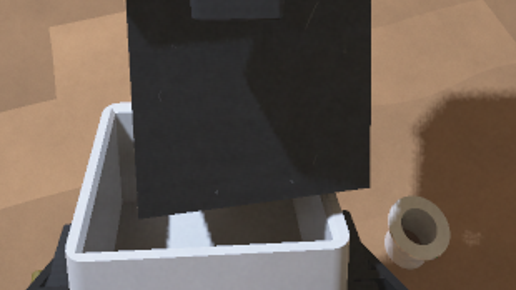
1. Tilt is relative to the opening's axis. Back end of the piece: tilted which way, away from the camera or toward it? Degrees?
Away from the camera, 8°
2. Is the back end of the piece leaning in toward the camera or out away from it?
away
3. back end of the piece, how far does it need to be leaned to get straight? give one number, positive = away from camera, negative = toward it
-8°
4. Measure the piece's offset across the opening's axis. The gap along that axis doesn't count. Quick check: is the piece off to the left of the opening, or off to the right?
It's off to the right.
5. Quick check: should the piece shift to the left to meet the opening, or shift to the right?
It should shift to the left.
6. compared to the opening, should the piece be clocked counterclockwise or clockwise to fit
clockwise
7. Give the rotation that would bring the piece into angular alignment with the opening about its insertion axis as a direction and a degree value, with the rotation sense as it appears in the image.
clockwise 8 deg
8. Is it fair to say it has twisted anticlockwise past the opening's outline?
Yes
